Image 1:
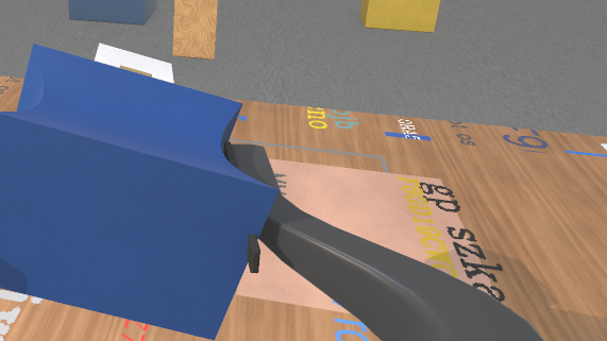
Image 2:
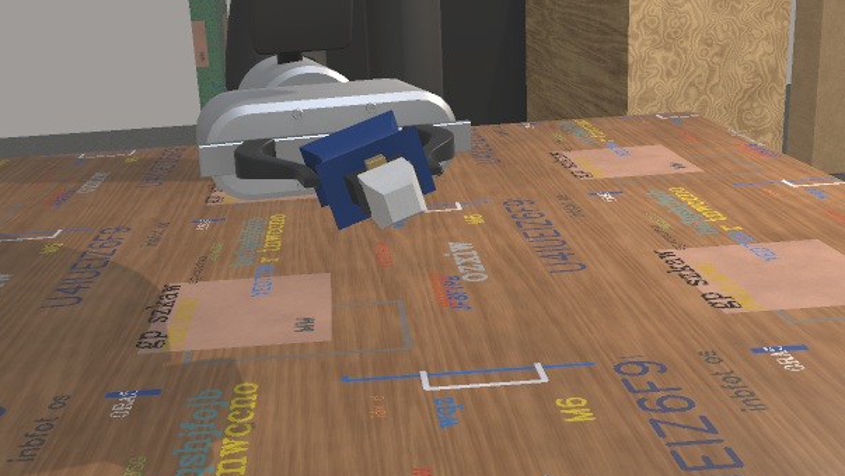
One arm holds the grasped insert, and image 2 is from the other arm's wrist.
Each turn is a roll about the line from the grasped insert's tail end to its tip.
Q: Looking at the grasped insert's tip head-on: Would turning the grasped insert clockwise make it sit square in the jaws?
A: yes

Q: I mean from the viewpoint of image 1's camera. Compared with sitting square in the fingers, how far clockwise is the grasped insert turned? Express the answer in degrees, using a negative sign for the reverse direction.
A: +16.9
